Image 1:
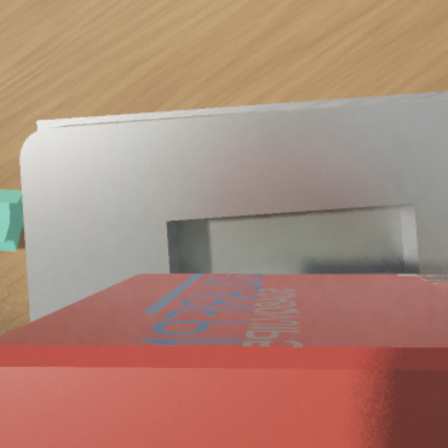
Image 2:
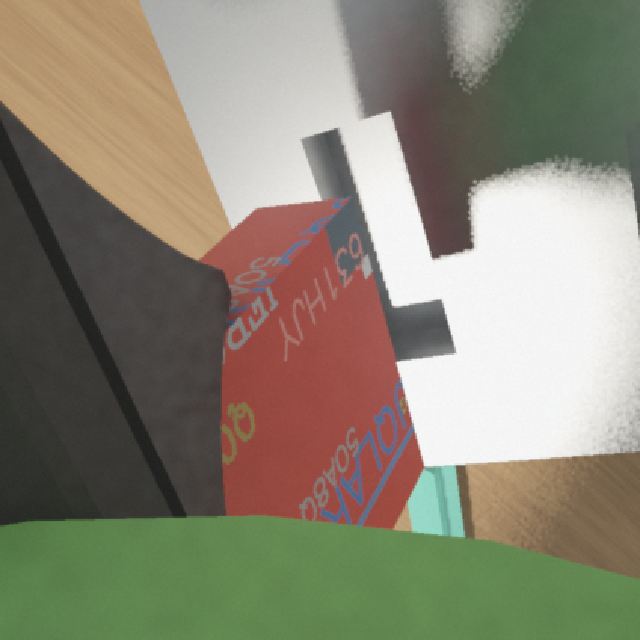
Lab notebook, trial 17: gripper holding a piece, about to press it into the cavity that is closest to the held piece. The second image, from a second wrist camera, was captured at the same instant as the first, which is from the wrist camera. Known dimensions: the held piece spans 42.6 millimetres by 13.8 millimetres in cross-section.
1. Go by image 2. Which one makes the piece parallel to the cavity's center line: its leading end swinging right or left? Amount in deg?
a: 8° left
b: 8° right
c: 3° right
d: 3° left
a
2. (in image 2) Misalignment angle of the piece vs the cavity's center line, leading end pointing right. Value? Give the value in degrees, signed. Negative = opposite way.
+8
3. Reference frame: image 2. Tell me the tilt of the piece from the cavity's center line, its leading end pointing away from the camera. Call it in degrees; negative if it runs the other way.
-8
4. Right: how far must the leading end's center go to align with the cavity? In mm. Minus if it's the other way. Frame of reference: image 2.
-1
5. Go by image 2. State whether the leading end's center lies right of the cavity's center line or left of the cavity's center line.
Right
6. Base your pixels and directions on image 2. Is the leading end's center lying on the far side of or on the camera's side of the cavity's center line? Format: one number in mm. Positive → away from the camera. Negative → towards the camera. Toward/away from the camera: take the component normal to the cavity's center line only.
-1
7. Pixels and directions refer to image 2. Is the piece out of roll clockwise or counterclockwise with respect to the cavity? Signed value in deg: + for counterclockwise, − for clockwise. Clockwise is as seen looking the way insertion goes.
-4
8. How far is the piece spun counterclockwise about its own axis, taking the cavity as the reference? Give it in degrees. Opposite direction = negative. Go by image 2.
-4
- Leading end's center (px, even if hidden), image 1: (306, 330)
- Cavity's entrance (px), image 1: (293, 255)
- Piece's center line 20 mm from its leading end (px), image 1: (314, 374)
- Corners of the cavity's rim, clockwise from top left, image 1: (166, 220), (414, 203), (420, 289), (172, 307)
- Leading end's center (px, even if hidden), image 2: (349, 342)
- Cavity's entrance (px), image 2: (383, 252)
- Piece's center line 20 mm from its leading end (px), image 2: (282, 434)
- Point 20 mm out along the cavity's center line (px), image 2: (356, 308)
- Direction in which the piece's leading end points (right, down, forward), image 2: [0.47, -0.59, 0.65]
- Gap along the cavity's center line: 30 mm
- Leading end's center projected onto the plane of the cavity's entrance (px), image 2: (390, 252)
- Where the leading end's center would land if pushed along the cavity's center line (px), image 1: (292, 262)
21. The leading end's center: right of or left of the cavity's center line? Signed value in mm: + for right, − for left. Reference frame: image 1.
0
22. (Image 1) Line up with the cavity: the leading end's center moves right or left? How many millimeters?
0 mm
